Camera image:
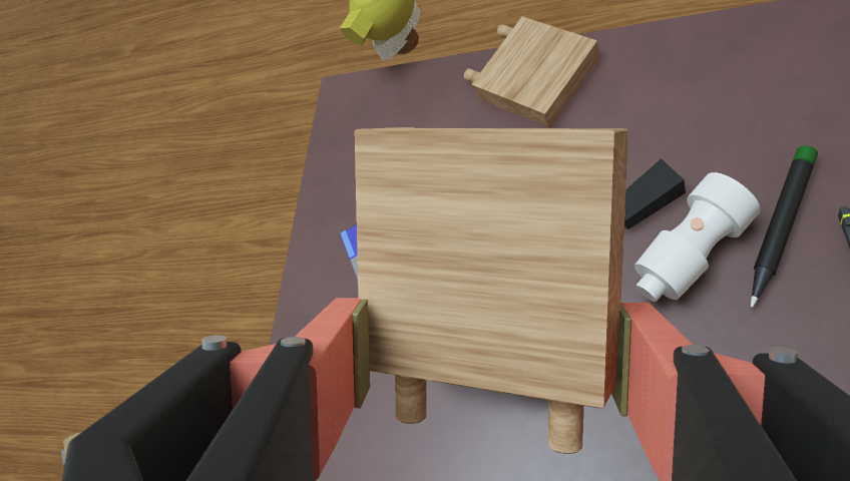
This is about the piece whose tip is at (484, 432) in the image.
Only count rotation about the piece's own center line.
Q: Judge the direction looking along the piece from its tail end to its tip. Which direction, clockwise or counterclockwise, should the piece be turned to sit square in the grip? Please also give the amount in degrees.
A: 20° counterclockwise

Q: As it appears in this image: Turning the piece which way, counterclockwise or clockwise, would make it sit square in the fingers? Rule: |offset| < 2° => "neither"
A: Counterclockwise
